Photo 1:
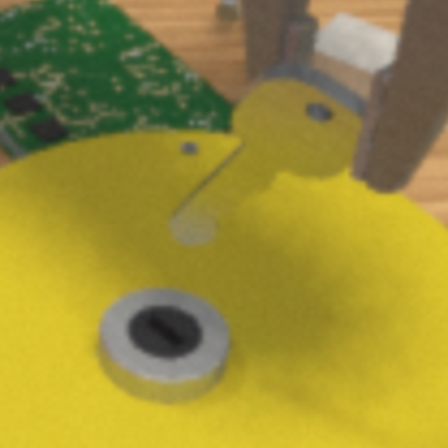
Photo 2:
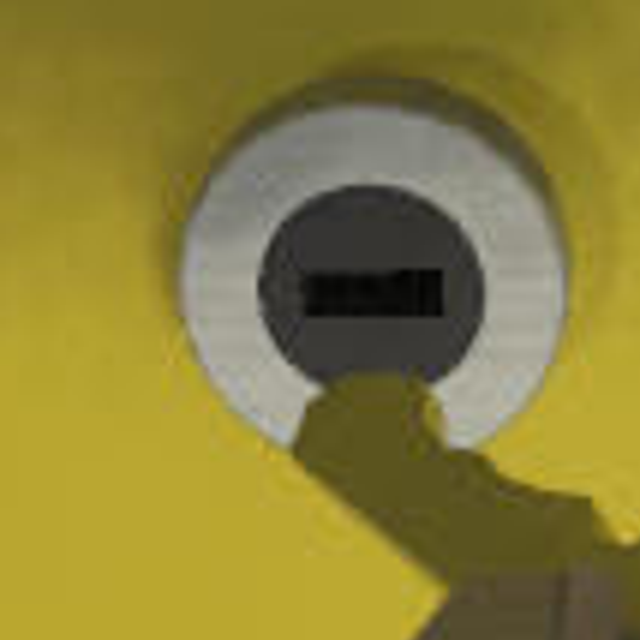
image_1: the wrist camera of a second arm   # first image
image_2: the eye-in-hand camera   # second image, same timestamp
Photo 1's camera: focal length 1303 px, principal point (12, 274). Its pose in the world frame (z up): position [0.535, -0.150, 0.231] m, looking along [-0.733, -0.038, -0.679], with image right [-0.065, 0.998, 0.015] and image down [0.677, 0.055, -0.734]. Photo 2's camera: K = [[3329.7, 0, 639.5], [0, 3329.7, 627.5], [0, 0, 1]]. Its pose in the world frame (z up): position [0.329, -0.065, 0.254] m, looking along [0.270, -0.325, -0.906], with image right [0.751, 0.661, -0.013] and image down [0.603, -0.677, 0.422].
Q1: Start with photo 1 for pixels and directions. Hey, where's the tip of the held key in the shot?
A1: (183, 236)

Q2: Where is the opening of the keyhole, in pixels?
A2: (165, 331)

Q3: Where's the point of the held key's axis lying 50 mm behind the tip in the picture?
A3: (332, 94)

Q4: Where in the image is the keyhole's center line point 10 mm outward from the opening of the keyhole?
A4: (170, 293)

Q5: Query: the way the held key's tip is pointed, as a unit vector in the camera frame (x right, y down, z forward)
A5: [-0.32, 0.38, 0.87]

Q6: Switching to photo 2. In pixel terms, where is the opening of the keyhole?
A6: (372, 293)

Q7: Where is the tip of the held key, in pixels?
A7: (335, 404)

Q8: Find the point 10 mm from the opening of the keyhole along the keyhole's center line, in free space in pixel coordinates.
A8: (357, 348)

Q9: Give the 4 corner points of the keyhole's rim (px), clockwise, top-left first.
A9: (299, 271), (442, 269), (444, 315), (302, 317)

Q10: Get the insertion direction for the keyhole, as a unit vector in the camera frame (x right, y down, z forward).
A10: [0.01, -0.42, 0.91]

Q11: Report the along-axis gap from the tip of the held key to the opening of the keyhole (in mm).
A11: 22.9 mm

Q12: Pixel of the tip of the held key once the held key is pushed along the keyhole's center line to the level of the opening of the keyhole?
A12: (370, 272)

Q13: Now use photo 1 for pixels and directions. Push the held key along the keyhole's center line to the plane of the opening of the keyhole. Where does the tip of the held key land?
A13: (170, 328)

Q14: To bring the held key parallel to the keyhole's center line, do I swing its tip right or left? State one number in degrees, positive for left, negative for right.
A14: -22

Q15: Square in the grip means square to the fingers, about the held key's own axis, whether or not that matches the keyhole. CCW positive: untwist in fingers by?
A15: -30°

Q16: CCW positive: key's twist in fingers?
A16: +30°

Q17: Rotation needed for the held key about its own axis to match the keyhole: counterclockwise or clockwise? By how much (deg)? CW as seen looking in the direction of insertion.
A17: clockwise, 30°

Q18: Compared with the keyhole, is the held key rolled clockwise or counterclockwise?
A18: counterclockwise

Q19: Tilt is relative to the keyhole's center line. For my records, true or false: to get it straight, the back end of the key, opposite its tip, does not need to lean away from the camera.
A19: False

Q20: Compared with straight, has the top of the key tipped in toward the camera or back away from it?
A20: It has tipped 20 degrees in toward the camera.

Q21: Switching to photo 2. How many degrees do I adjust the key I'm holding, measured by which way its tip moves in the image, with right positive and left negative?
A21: 28°

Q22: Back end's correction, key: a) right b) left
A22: b

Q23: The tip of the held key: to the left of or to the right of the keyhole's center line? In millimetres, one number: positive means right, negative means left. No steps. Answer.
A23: -0.4
